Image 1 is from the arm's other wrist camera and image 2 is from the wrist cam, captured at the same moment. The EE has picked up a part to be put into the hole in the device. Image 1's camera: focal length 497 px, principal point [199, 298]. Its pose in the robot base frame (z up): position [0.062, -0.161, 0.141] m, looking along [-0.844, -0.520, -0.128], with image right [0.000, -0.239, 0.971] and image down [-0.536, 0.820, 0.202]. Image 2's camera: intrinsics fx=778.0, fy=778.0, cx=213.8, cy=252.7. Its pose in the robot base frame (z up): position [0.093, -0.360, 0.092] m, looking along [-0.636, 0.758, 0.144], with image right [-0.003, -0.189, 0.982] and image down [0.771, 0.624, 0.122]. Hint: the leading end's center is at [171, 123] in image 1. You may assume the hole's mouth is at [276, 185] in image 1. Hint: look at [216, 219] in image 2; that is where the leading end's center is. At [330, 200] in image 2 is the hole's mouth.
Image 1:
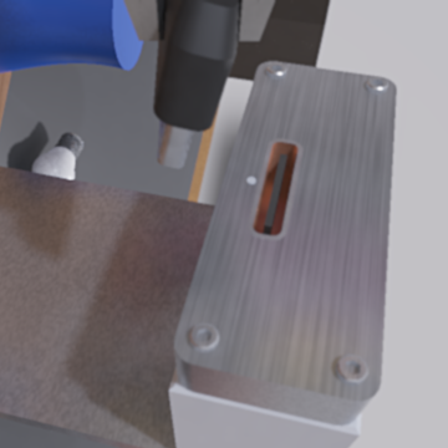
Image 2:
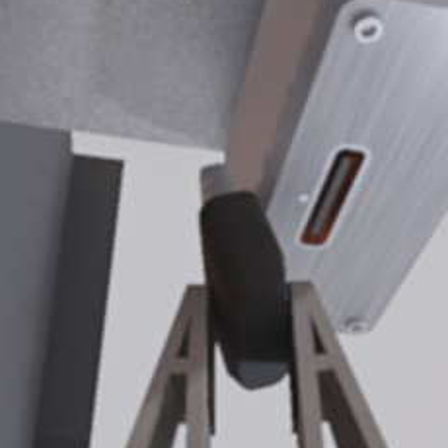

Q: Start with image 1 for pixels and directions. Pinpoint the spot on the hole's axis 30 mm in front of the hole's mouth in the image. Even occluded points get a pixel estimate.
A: [298, 64]

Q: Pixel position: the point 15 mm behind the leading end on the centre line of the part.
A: [188, 59]

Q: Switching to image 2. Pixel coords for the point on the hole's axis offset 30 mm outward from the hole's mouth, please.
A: [345, 316]

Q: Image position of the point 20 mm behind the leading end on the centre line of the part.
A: [244, 294]

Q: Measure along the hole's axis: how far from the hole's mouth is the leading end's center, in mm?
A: 11.2 mm

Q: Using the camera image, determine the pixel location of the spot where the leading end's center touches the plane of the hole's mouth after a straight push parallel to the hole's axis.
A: [216, 179]

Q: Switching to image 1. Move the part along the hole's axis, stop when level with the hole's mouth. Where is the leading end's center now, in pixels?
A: [174, 162]

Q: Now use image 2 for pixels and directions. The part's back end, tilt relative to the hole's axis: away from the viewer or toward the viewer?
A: Toward

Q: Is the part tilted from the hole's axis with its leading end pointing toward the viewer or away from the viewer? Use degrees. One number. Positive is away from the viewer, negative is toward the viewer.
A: 2

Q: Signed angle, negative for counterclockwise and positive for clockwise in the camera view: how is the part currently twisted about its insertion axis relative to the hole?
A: -14°

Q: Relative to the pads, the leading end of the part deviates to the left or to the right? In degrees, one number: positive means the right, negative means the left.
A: -15

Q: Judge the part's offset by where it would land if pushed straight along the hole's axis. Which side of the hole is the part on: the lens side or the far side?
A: the lens side

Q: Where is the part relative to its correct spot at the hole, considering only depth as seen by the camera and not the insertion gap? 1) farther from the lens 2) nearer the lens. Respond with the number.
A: 2
